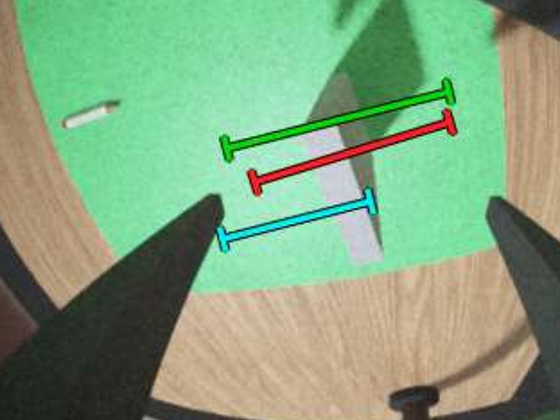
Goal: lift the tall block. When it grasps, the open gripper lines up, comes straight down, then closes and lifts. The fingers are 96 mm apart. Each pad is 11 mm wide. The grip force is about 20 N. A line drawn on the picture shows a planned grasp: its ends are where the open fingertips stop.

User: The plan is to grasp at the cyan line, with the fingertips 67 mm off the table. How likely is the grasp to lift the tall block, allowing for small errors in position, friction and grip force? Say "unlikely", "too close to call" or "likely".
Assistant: unlikely
